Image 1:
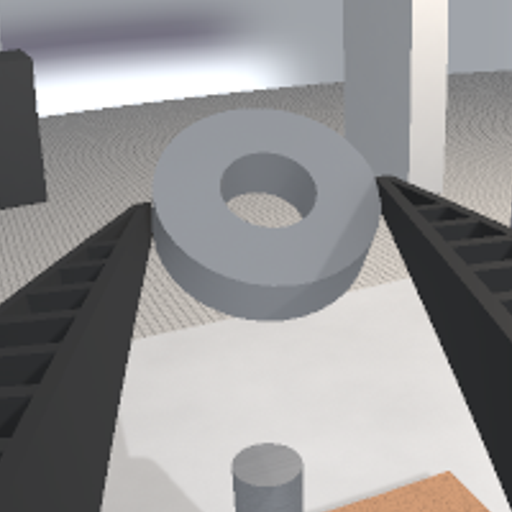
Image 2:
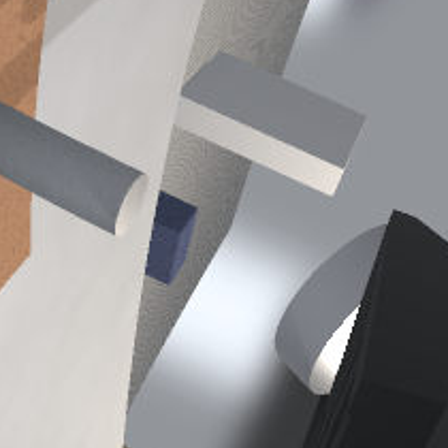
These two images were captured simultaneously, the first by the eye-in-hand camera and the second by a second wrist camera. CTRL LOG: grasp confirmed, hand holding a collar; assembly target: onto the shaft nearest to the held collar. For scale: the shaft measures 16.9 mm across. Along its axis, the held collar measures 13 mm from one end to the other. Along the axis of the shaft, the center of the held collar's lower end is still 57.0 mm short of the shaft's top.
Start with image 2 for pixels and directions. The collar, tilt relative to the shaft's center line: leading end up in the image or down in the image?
up
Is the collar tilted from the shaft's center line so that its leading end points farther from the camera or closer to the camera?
farther
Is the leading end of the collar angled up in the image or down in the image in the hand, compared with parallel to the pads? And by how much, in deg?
Hard to tell from this view: probably between 17 degrees up and 12 degrees down. I'd look again from closer, or from another side.
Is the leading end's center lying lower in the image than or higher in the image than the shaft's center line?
higher
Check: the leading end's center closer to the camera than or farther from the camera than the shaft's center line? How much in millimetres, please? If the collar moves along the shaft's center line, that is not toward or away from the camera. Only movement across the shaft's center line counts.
6.5 mm farther
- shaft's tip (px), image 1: (267, 464)
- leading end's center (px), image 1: (261, 228)
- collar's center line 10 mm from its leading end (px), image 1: (266, 198)
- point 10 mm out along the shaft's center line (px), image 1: (265, 430)
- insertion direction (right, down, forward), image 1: [0.02, 0.93, 0.38]
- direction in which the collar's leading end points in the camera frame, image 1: [-0.14, 0.57, 0.81]
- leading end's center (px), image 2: (345, 293)
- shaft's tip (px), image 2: (131, 205)
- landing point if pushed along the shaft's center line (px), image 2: (141, 200)
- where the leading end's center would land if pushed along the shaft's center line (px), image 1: (269, 447)
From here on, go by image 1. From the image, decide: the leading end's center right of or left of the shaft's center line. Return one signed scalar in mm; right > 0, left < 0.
0.7
